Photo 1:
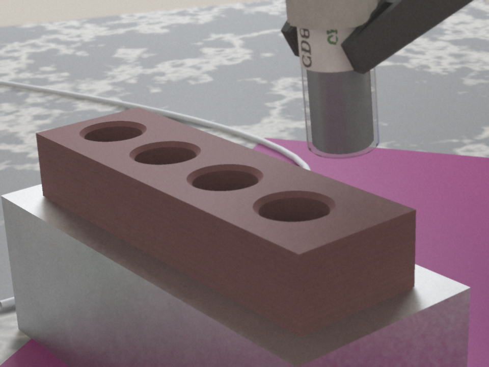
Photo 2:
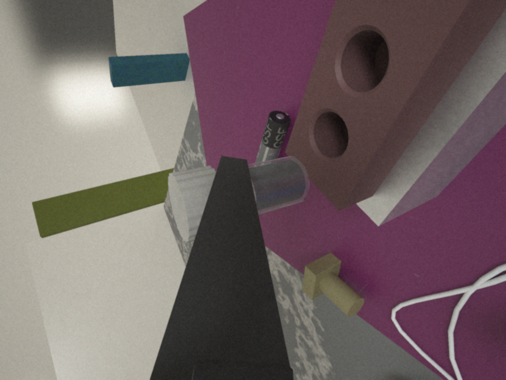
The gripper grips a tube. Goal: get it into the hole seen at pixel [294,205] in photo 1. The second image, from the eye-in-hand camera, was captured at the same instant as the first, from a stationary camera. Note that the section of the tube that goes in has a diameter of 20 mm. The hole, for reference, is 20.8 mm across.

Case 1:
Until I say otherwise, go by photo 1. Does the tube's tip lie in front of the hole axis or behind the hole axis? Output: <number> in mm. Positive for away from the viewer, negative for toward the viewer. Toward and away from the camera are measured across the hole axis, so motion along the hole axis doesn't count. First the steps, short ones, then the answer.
Photo 1: leading end at (343, 146), hole at (294, 205)
Photo 2: leading end at (295, 179), hole at (327, 136)
Let g be the gap along the axis, d the offset away from photo 1's camera, and s the offset to the right in photo 1
s ≈ 14.2 mm
In photo 1 it looks 16.0 mm out along the axis: 0.93 g + 0.38 d - 0.01 s = 16.0
In photo 2 it looks 16.3 mm out along the axis: 0.72 g - 0.7 d - 0.02 s = 16.3
Solving: g = 19.0 mm, d = -4.1 mm
So: -4.1
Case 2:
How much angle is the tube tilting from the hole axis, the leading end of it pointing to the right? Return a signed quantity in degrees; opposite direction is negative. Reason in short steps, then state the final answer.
Leading end at (343, 146)
30 mm back along its center line: (336, 41)
If it were straight, that would be at (342, 39)
The difference has a component of 6.5 px to the left
At about 3.77 px/mm, that's 6.5 / 3.77 = 1.7 mm
Its tail end leans asin(1.7 / 30) = 3° that way, so its leading end points to the right
So: 3
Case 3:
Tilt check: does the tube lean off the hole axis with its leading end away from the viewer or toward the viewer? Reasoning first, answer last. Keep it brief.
If it were straight, the tube would be seen about 71° from end-on
It's seen about 68° from end-on
Its tail end leans 71 - 68 = 3° toward the viewer, so its leading end points away from the viewer
So: away
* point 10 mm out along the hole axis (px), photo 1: (293, 173)
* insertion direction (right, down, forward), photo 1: [0.04, 0.93, 0.36]
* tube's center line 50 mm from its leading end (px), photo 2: (179, 207)
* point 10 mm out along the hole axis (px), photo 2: (310, 140)
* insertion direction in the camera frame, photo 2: [0.84, -0.26, 0.47]
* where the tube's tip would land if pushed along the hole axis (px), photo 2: (328, 168)
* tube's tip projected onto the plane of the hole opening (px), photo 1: (343, 210)
